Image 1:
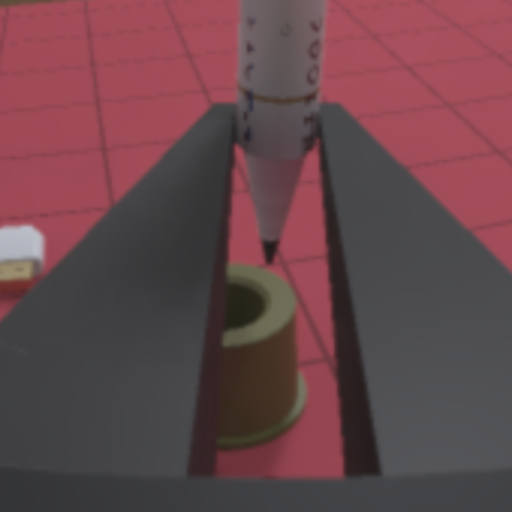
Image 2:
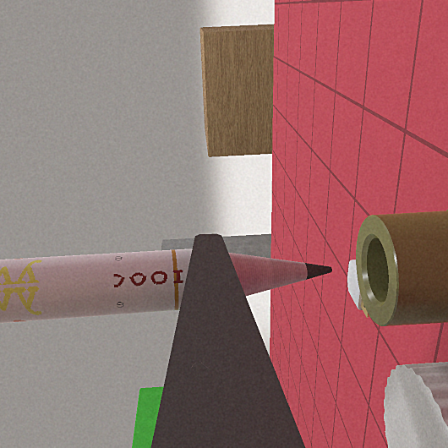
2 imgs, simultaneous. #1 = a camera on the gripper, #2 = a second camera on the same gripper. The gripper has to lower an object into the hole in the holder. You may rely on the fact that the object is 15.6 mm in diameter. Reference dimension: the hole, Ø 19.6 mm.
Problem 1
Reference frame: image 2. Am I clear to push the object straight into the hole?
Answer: No. Swing the object's rear end 6.5° further from the camera, pivoting on its leading end. Shift the object 14.9 mm further from the camera. Then slide it straight in.
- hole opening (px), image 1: (222, 301)
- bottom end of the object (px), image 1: (268, 262)
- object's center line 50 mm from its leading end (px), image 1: (280, 45)
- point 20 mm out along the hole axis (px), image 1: (217, 227)
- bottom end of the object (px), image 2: (331, 269)
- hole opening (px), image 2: (373, 270)
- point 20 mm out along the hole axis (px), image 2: (308, 273)
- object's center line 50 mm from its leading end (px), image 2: (145, 281)
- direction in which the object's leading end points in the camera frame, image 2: [0.99, -0.05, 0.13]
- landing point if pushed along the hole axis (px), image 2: (393, 265)
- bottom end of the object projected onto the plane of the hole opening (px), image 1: (271, 327)
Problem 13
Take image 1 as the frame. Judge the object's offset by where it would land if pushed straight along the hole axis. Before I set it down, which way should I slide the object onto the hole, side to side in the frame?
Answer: Left
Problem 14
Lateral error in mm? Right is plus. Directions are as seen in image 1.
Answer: 10.6 mm
